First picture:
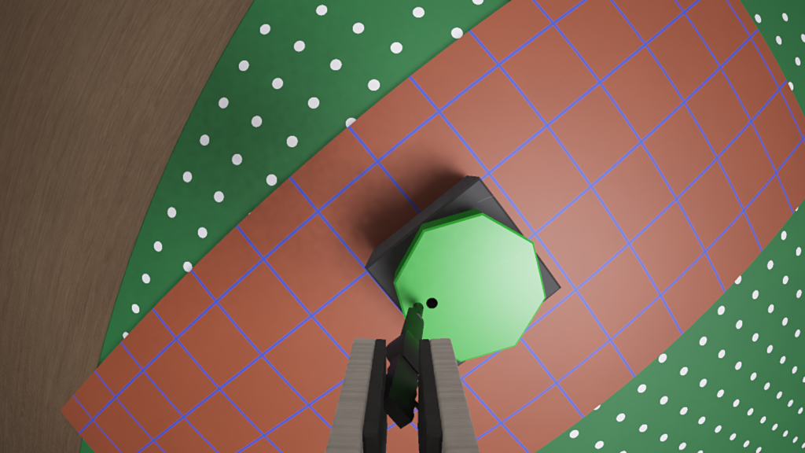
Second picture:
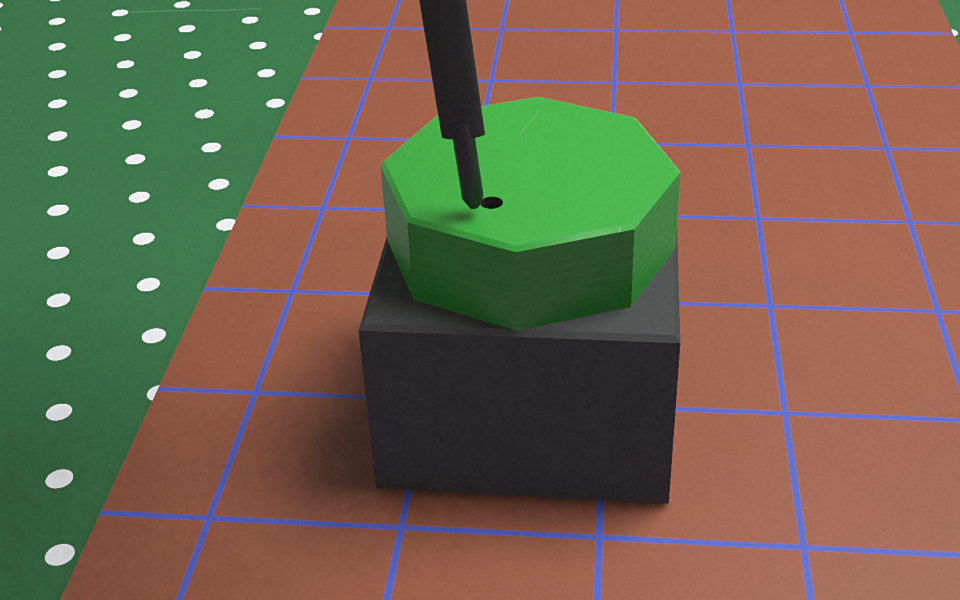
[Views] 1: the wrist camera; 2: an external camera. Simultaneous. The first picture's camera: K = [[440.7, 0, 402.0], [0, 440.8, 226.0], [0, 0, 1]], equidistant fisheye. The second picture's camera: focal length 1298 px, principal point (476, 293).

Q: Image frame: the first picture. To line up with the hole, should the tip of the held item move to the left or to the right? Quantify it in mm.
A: Right, 5.0 mm
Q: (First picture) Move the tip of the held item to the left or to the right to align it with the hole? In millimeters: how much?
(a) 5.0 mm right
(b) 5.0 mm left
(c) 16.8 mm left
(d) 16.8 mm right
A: a
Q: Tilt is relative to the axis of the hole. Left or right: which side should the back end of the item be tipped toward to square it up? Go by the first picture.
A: Right
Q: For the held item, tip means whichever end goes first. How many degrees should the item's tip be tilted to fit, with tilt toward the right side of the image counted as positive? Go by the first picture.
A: -3°
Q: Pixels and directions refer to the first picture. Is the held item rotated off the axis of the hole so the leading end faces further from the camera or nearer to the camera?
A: Further
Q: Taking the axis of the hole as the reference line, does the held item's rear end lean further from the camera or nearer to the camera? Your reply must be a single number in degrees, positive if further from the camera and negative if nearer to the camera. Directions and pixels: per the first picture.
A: -4
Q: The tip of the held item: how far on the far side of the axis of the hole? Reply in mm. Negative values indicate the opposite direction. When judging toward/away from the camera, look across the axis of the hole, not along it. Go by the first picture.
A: 0.2
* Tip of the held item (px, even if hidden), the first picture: (418, 306)
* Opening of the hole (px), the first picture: (431, 303)
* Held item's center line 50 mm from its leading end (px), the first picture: (408, 352)
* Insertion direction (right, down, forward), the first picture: [0.02, -0.13, 0.99]
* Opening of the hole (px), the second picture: (491, 202)
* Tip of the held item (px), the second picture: (474, 206)
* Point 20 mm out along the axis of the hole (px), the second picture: (488, 104)
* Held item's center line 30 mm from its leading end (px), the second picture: (450, 53)
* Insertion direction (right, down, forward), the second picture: [0.04, 0.81, 0.58]
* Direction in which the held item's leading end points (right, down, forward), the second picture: [0.13, 0.81, 0.57]
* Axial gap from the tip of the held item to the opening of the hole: 1.8 mm
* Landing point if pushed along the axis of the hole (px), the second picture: (474, 214)
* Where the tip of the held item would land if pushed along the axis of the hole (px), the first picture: (418, 304)
